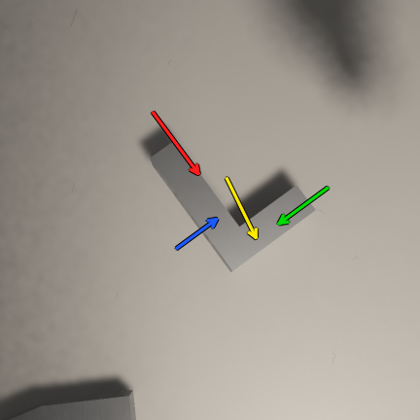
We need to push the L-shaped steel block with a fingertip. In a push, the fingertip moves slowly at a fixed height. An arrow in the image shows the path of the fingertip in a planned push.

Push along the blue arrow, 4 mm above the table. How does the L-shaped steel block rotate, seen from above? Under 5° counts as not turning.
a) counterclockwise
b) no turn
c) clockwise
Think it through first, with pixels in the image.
The push goes from (176, 248) to (216, 219).
In the image, it goes mostly right.
The center of mass is at (227, 211).
The push's line passes through the center of mass.
Pushing right, through the center of mass, slides it with almost no turn.
Answer: b
